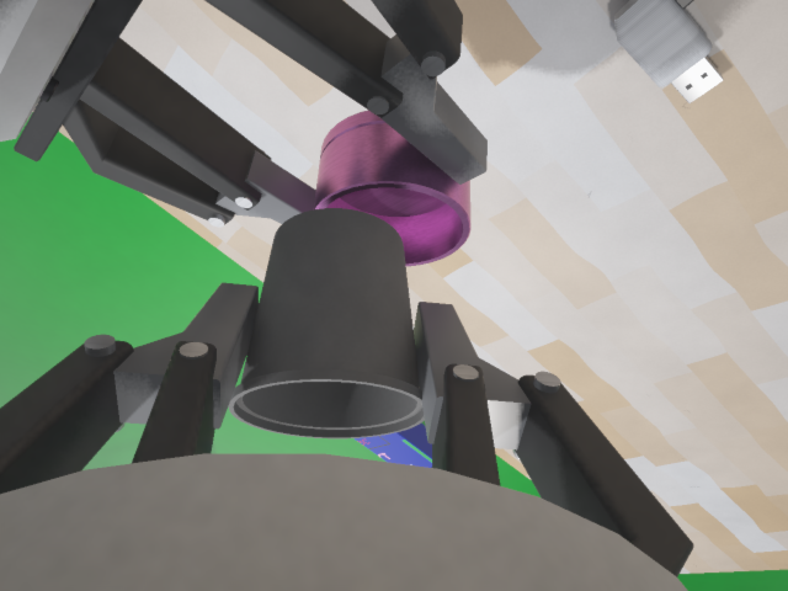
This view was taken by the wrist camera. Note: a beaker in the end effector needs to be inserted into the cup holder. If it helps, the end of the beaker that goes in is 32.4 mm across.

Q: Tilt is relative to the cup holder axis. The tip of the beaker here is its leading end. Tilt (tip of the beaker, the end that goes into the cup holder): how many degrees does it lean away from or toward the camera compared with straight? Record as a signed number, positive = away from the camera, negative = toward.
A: 5°

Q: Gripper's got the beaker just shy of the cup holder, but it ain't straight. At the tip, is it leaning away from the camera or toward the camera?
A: Away

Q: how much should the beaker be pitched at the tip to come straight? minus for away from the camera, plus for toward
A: +5°

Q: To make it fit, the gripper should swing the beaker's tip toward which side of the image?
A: Right

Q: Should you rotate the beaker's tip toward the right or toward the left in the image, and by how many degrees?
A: Toward the right, 3°

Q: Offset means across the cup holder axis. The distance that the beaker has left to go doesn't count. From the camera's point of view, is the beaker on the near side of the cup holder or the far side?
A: The near side.

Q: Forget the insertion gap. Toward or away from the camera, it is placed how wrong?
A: Too much toward the camera

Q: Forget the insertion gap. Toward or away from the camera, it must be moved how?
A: Away from the camera

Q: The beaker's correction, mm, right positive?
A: 13.2 mm
